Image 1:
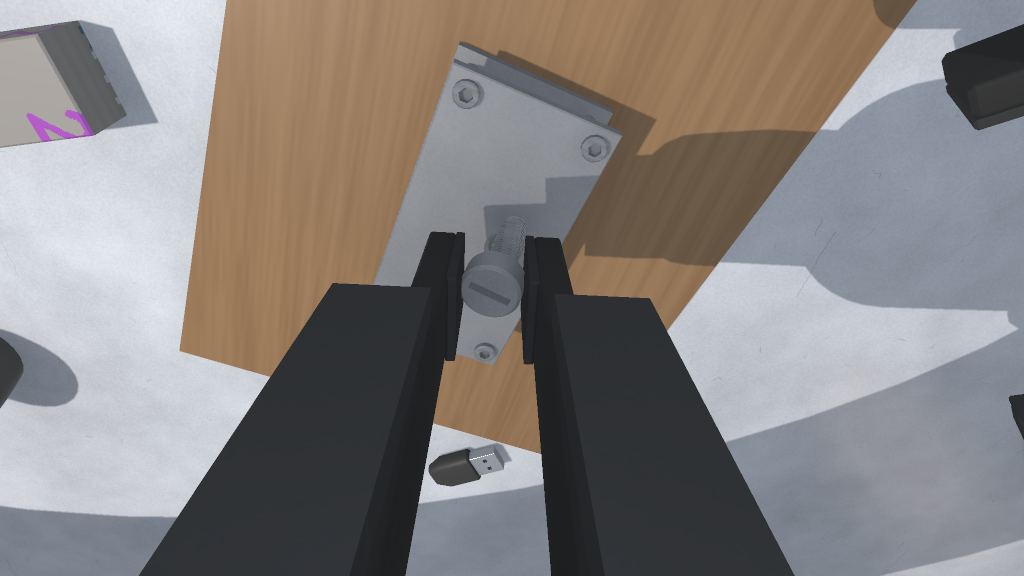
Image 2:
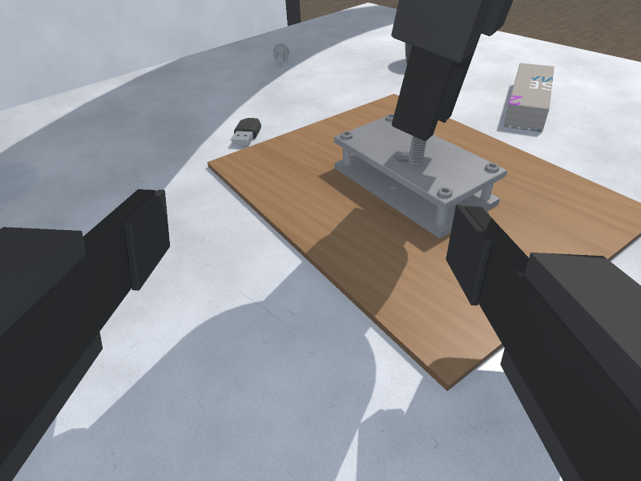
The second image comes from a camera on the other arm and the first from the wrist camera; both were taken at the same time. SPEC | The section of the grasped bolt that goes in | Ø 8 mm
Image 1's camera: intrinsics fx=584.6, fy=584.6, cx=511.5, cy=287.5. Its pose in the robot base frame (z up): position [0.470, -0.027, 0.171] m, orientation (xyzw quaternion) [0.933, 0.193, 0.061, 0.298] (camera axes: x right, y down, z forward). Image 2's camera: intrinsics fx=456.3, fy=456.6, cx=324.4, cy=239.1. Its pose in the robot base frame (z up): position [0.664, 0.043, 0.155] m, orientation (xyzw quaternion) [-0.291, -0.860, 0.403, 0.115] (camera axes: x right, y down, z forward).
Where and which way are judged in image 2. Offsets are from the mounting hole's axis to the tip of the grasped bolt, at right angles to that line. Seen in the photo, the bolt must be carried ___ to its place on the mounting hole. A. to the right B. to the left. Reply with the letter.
B
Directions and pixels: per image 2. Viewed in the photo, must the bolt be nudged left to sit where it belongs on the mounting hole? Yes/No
Yes
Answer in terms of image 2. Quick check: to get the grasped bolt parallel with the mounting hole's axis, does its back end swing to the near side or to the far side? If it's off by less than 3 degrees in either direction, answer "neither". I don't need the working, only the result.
Near side
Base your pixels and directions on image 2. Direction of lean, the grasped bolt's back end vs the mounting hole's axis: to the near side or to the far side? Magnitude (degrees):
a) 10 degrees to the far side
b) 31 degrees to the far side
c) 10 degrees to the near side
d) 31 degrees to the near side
a
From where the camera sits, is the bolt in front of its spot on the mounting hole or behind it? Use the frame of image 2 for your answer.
in front
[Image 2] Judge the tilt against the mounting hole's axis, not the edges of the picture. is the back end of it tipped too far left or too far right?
right
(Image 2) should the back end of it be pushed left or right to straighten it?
left
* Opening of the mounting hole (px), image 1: [503, 249]
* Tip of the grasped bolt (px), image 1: [514, 227]
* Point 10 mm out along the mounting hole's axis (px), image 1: [502, 268]
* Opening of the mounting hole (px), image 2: [404, 157]
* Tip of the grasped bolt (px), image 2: [415, 161]
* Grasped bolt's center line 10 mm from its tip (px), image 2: [418, 143]
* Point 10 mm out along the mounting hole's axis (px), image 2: [405, 140]
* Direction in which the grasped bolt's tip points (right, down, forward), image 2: [-0.07, 0.85, 0.52]
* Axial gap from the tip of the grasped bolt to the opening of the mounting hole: 0.8 mm
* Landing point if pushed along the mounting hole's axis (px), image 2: [415, 163]
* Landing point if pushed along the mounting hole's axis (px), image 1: [514, 226]
